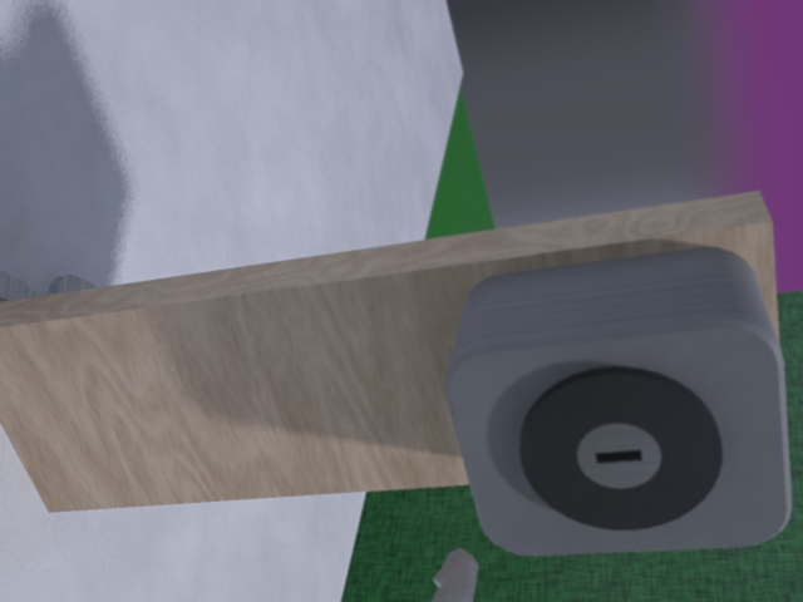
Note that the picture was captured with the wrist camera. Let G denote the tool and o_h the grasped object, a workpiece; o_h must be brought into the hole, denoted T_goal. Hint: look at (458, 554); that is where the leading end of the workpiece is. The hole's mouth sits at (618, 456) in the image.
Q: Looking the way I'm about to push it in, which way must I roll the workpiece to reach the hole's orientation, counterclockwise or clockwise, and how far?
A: Clockwise, 19°.
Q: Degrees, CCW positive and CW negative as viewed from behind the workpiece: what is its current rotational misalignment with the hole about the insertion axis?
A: 19°
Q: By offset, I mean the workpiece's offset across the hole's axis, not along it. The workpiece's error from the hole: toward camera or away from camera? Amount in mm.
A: Away from camera, 12.2 mm.
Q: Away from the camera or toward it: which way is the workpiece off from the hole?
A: away
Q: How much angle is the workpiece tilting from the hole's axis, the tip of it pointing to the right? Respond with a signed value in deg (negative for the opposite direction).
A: 0
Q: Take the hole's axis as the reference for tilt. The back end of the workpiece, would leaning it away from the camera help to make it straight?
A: Yes
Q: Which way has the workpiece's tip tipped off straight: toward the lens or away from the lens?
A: Away from the lens, by 5°.
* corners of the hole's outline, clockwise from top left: (594, 452), (641, 449), (642, 460), (596, 463)
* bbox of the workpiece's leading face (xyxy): [449, 547, 467, 561]
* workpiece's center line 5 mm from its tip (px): (454, 576)
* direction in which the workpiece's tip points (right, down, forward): [0.18, -0.41, 0.90]
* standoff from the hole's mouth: 12.9 mm
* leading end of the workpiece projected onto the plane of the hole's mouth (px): (468, 498)
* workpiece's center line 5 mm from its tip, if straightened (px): (454, 578)
